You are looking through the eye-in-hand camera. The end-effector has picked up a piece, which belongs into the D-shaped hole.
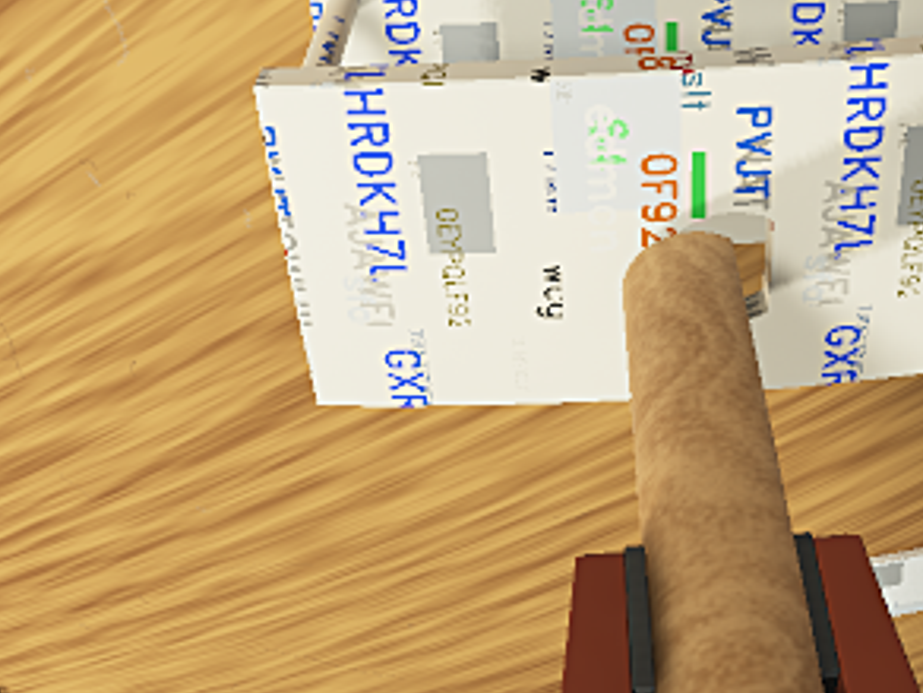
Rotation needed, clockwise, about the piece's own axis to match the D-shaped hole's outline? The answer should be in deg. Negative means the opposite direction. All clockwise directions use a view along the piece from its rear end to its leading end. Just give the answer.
0
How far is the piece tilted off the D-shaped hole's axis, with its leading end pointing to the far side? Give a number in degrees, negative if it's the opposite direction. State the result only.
0
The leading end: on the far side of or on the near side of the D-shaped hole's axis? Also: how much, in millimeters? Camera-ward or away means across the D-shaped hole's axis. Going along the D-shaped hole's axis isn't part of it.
Near side, 1.7 mm
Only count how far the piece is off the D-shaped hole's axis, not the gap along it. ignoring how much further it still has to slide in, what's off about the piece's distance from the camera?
it's too close
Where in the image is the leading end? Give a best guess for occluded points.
(690, 282)
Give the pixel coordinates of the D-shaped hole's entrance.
(728, 270)
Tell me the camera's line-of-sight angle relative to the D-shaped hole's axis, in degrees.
39 degrees
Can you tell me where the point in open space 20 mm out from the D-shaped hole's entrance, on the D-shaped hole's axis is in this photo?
(748, 368)
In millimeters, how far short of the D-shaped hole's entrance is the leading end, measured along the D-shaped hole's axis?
3.0 mm
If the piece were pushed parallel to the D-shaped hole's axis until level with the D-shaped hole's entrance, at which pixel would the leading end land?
(688, 268)
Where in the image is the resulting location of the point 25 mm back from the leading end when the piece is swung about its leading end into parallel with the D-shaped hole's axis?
(711, 412)
